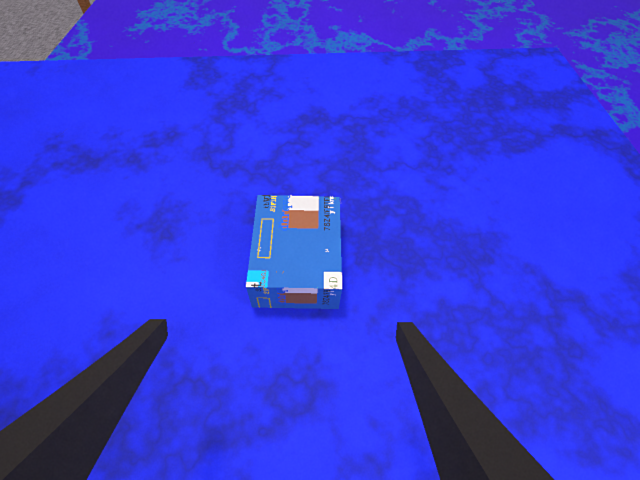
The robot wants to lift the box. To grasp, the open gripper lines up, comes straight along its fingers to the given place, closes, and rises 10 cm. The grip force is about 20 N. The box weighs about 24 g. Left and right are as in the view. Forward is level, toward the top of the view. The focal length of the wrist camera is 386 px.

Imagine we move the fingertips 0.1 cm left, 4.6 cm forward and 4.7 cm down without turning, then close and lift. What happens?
The fingers miss it, and close on air.

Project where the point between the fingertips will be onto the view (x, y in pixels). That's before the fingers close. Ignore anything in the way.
(289, 279)

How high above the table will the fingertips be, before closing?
3.3 cm

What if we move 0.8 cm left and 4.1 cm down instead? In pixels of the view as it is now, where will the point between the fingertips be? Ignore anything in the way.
(269, 359)

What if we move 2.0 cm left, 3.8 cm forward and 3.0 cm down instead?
(248, 276)

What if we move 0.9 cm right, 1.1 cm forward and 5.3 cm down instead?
(307, 344)

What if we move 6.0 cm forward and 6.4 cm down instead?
(293, 271)

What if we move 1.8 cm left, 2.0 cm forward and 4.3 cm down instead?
(251, 321)

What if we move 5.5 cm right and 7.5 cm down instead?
(391, 379)

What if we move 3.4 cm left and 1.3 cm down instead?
(199, 339)
